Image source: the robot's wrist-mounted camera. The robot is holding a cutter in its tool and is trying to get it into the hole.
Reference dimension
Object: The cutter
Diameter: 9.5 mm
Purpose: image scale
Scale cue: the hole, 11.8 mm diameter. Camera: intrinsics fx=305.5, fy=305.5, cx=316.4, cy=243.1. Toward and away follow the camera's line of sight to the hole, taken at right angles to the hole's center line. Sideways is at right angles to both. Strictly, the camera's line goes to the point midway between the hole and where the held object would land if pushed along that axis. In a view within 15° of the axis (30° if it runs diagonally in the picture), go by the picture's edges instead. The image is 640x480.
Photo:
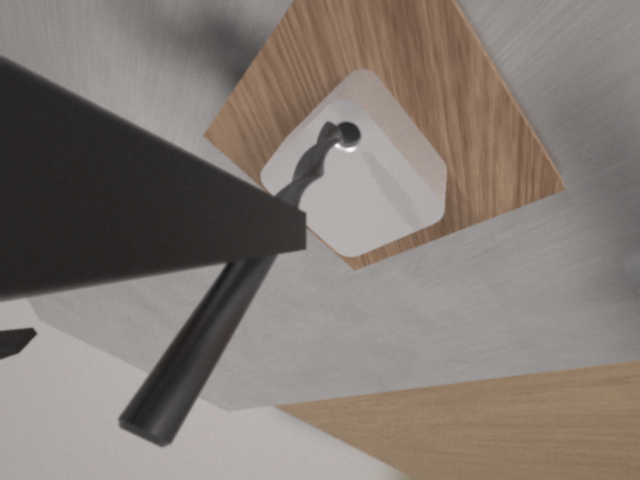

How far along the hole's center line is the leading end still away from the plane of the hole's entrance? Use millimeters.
10.9 mm

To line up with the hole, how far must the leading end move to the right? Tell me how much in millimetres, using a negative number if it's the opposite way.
5.2

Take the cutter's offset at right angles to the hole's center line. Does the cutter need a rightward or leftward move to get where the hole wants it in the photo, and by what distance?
Rightward, 5.2 mm

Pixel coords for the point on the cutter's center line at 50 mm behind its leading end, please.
(282, 213)

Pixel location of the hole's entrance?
(346, 136)

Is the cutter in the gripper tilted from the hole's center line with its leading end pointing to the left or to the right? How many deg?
Right, 2 deg

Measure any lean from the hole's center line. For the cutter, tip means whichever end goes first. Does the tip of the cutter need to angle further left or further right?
Further left

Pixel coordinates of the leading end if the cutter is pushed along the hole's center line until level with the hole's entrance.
(341, 118)

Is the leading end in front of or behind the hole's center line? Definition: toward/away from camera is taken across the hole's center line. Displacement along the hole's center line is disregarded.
In front

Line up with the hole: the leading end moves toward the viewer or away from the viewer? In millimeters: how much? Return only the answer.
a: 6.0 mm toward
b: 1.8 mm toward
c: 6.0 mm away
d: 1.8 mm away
c

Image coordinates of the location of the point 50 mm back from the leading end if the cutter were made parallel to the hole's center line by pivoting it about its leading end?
(287, 216)

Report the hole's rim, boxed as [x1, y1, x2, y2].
[333, 123, 360, 149]

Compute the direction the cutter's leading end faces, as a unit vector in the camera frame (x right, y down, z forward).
[0.33, -0.70, 0.64]

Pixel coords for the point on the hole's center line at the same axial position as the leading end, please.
(339, 149)

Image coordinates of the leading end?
(334, 131)
